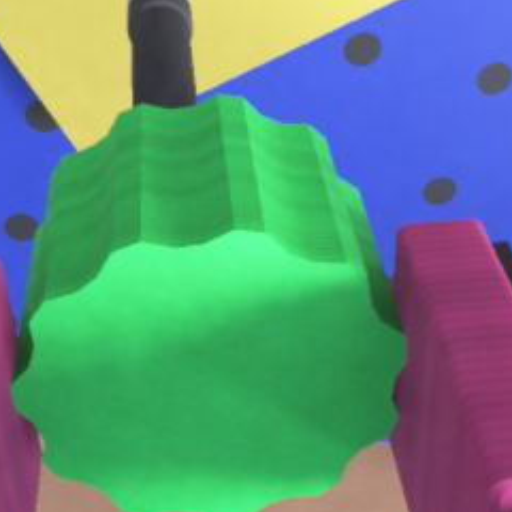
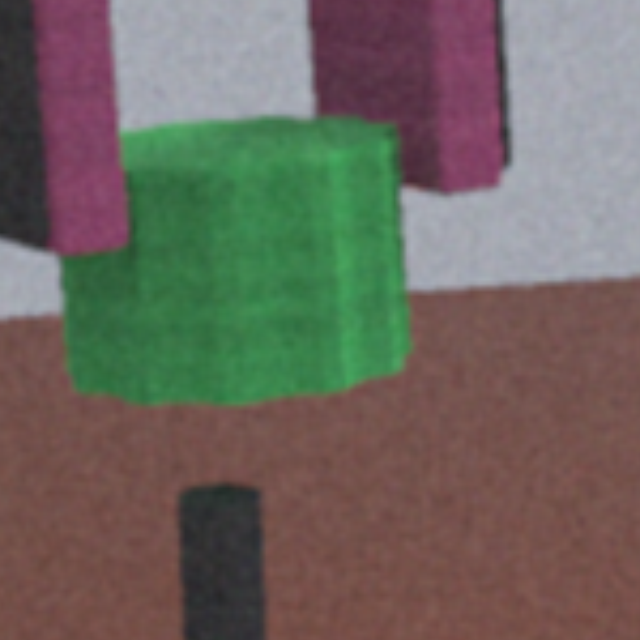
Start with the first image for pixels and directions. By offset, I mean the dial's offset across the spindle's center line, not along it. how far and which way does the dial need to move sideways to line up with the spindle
2.8 mm left
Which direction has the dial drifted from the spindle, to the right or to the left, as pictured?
It has drifted to the right.
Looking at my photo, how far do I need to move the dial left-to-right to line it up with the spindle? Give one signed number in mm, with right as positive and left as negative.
-2.8 mm
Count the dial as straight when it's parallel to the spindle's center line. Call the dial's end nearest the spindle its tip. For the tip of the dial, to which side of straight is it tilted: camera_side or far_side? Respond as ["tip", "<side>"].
["tip", "far_side"]
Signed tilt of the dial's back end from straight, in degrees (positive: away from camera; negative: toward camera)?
-3°
